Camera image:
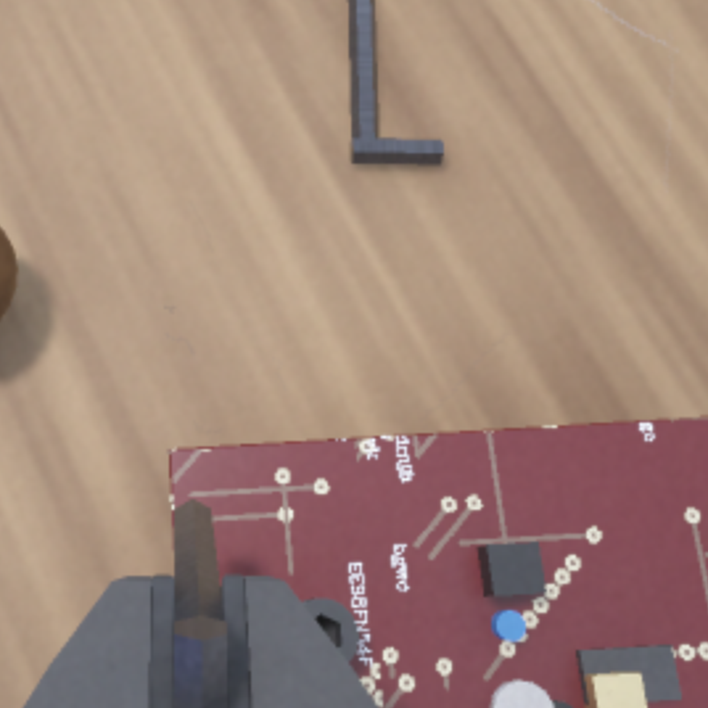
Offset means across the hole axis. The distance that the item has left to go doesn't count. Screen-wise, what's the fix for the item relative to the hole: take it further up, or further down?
Take it further down on the screen.

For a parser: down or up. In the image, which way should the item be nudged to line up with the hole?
down

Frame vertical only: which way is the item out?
Toward the top

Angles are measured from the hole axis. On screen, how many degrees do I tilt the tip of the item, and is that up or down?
22°, down

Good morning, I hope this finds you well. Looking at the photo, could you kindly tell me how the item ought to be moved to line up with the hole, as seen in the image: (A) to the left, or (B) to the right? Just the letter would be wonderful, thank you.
B
